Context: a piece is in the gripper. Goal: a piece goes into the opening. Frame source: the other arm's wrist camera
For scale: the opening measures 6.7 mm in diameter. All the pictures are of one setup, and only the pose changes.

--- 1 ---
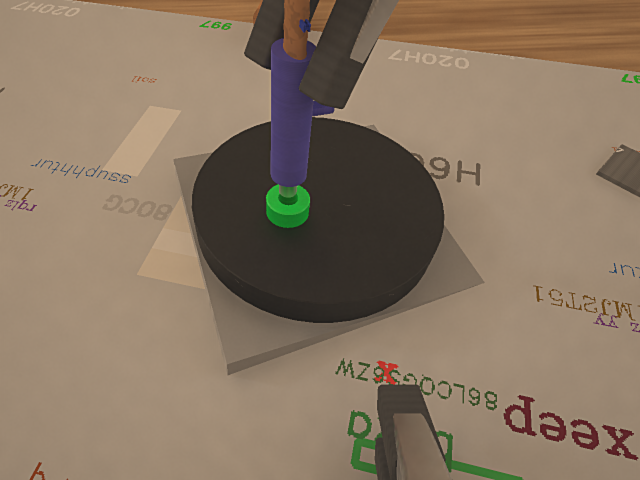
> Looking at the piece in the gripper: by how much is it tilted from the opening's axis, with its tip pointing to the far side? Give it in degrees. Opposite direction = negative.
0.6
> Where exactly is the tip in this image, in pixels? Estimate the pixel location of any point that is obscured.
(287, 191)

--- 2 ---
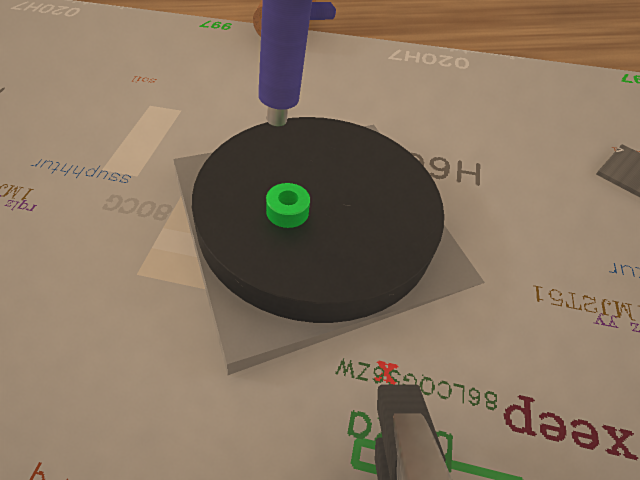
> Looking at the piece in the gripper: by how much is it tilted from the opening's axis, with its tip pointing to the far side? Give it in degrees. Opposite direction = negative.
0.5
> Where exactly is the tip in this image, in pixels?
(276, 120)

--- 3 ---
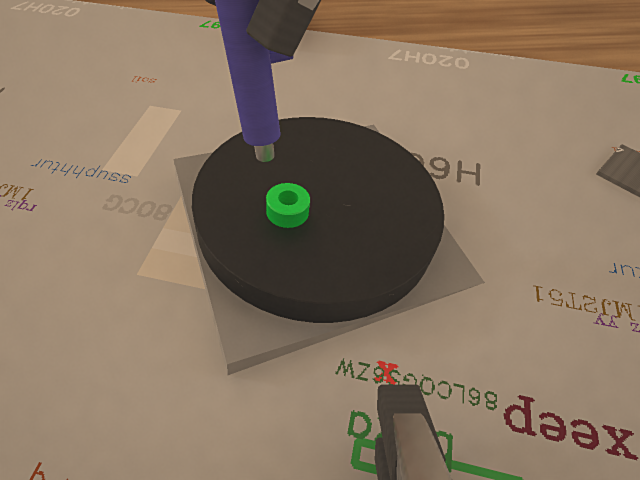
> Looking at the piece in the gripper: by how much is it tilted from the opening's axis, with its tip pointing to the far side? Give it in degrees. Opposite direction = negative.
-5.7
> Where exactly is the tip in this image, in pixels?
(265, 156)

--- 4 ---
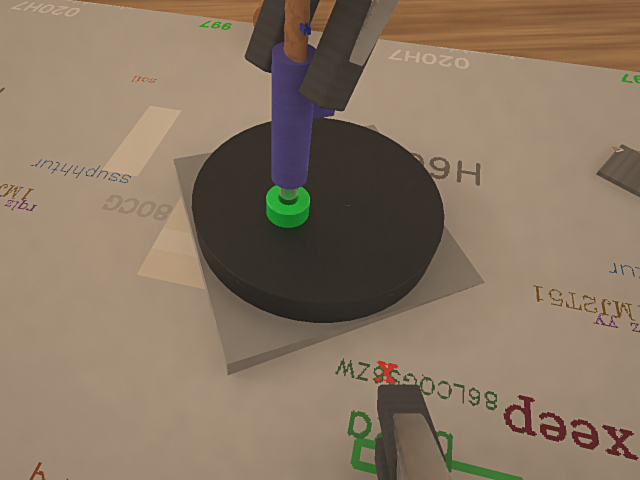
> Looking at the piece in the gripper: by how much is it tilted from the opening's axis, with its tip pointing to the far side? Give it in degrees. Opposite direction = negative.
0.0
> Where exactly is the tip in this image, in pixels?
(288, 193)

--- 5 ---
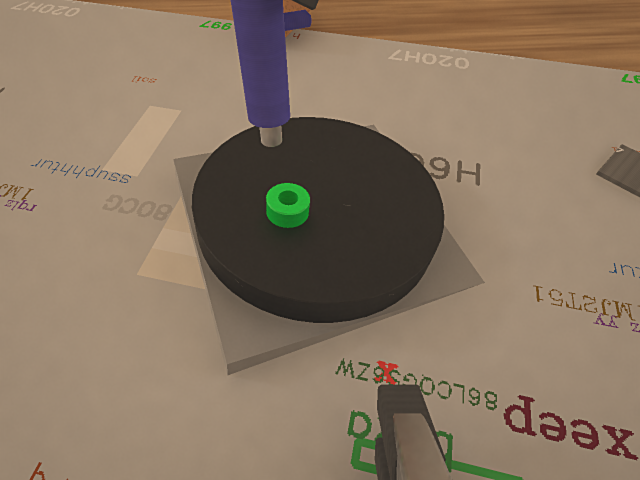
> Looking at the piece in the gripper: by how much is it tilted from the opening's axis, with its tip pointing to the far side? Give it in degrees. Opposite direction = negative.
-5.1
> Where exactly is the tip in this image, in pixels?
(271, 141)

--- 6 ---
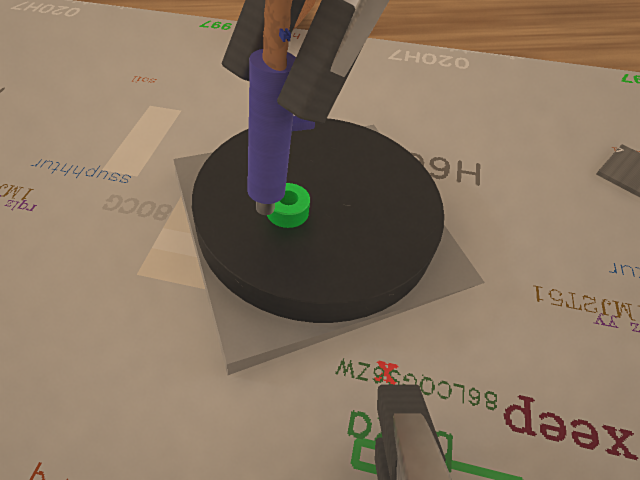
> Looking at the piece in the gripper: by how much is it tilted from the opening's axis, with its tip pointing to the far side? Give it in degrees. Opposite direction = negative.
-2.4
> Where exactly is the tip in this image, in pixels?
(265, 208)

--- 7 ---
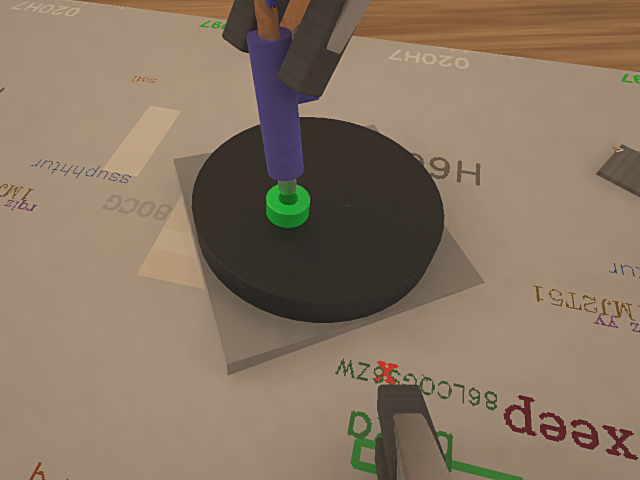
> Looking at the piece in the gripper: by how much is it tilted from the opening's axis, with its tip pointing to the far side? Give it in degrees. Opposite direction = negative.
-7.5
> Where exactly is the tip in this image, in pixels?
(288, 189)
